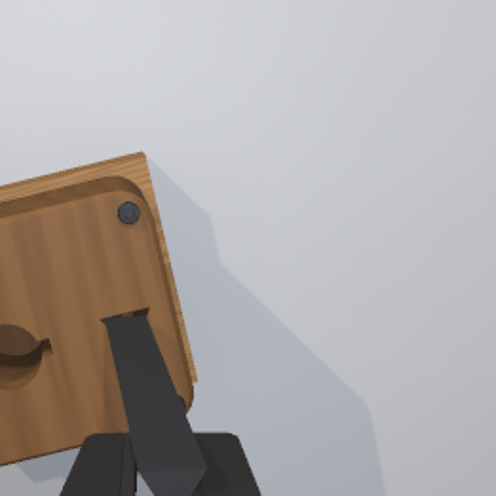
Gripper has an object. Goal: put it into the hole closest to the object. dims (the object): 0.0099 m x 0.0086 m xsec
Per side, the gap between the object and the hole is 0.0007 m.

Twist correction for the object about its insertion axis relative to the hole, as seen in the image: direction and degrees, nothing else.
counterclockwise 12°
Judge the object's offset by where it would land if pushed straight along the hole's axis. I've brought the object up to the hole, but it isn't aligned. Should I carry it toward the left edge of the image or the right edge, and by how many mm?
The right edge, 0.7 mm
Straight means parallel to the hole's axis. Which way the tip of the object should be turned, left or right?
It should be turned to the right.
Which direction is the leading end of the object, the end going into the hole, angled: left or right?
left
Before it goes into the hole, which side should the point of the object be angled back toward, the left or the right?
It should be angled back toward the right.
